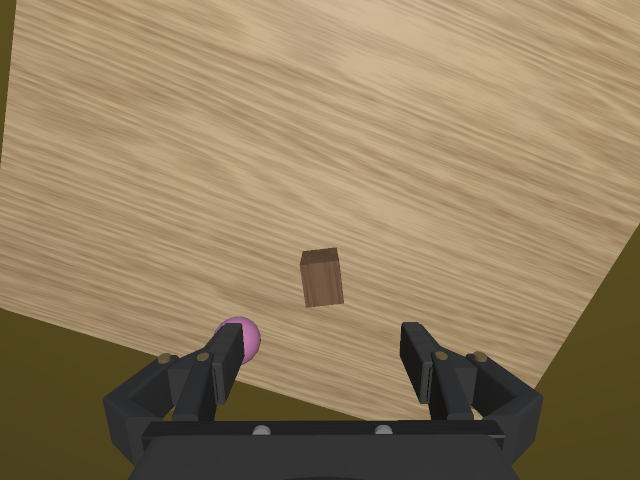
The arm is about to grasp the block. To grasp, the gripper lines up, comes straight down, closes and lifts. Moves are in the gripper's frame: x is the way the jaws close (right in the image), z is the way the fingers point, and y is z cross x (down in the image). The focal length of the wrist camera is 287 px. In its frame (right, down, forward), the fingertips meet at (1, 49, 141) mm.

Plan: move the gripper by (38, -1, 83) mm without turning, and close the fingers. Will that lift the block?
No.

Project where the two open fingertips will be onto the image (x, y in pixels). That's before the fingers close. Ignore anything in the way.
(321, 277) and (420, 276)

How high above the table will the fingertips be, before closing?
20 mm
